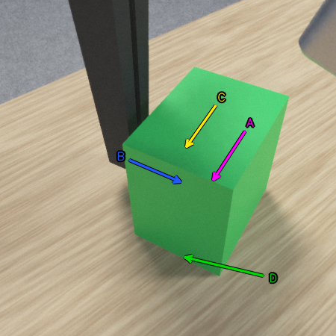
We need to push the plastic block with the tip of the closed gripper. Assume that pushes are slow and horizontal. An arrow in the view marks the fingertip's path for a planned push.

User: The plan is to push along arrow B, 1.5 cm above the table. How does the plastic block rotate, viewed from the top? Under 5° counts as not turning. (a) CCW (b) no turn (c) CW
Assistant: b
